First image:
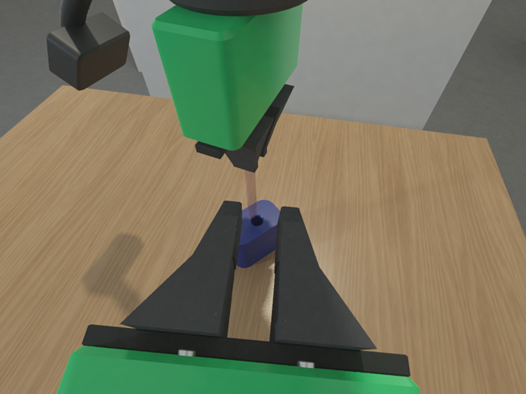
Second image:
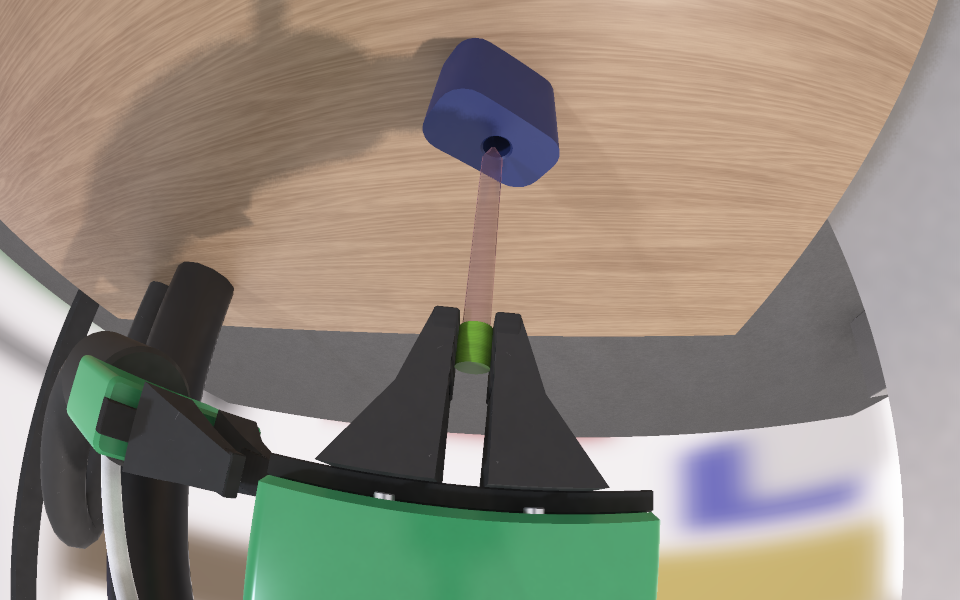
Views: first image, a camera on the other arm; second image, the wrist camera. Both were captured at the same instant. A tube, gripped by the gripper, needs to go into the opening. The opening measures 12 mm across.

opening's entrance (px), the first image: [257, 220]
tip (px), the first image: [253, 217]
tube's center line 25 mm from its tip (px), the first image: [251, 201]
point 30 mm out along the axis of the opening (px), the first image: [256, 202]
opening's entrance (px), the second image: [496, 148]
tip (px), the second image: [493, 148]
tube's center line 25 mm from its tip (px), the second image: [489, 189]
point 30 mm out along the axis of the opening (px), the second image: [492, 197]
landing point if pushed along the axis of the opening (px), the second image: [494, 141]
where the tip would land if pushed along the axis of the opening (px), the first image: [253, 220]
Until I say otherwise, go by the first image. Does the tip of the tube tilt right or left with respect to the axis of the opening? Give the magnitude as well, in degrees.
0°
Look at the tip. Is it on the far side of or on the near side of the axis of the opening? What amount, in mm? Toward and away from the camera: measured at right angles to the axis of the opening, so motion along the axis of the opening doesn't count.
0 mm
